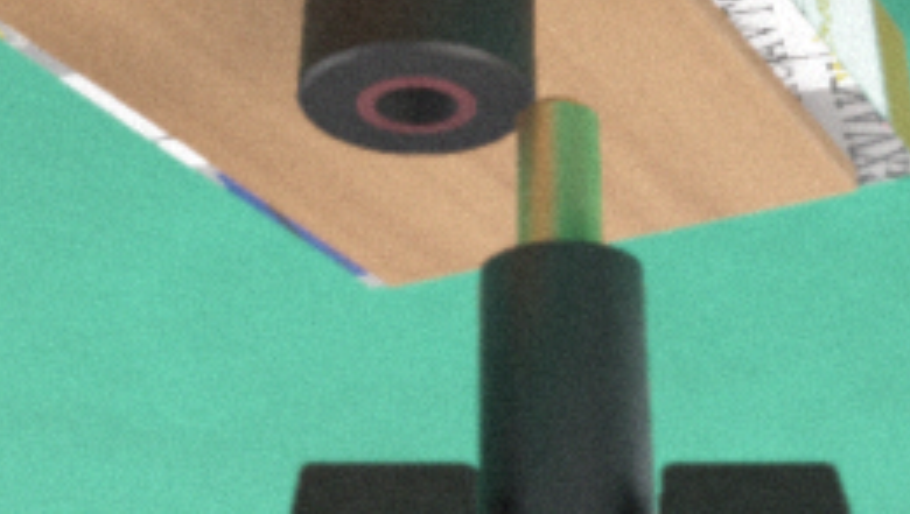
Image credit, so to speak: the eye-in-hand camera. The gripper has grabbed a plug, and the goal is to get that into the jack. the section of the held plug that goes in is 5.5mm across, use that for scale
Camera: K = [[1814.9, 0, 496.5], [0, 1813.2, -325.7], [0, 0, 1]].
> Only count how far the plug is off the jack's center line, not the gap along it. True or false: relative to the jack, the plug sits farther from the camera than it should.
False

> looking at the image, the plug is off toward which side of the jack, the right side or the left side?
the right side

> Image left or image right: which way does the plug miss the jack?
Image right

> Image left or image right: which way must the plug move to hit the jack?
Image left
